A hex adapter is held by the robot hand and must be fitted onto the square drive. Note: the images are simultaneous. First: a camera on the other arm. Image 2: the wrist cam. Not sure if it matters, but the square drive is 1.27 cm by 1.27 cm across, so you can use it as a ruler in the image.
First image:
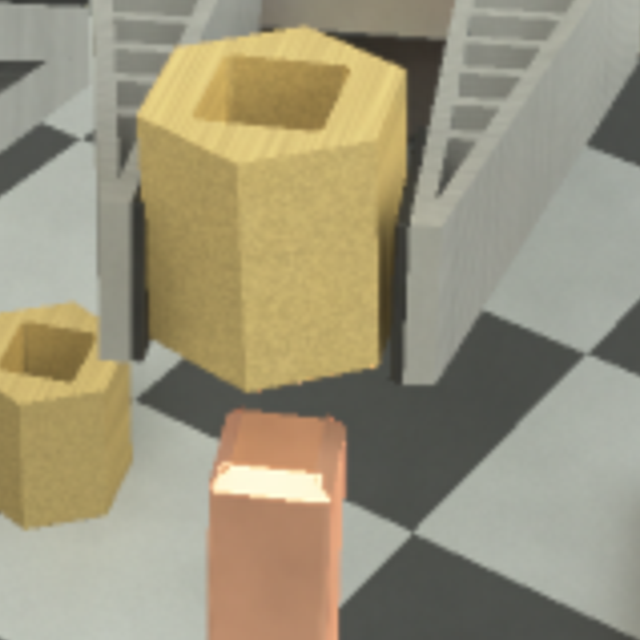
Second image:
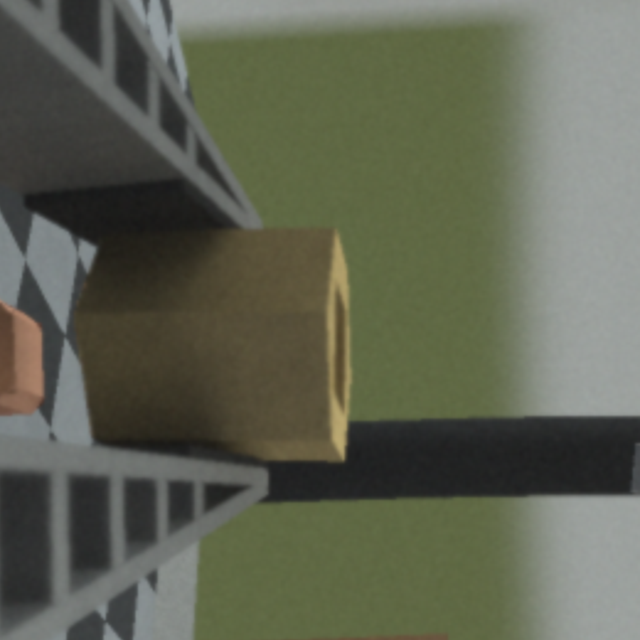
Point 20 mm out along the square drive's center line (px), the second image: (191, 349)
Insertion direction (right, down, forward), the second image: [-1.00, 0.05, 0.02]
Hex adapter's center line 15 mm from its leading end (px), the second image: (243, 350)

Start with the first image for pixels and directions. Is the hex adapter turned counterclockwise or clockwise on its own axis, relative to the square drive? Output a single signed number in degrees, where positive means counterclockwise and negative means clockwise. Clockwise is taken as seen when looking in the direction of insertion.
-5

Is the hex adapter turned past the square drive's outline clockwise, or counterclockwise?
clockwise
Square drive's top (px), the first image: (278, 441)
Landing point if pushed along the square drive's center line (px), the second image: (12, 356)

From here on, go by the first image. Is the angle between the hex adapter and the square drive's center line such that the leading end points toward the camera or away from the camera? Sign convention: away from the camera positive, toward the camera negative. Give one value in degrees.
-3

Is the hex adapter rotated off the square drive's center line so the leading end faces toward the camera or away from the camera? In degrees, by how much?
3 deg toward
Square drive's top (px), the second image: (28, 356)
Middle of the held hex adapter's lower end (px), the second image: (116, 350)
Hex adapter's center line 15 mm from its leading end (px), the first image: (276, 191)
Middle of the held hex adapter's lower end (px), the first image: (280, 316)

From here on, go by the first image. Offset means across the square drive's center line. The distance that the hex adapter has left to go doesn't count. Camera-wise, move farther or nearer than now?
Nearer

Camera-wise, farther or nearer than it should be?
Farther
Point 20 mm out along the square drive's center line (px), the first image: (282, 284)
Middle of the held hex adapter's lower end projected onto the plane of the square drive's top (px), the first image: (278, 410)
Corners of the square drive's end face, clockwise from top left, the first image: (236, 404), (335, 414), (321, 480), (219, 469)
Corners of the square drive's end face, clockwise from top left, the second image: (10, 304), (43, 323), (46, 404), (13, 393)
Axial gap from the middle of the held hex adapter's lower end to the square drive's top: 12.3 mm
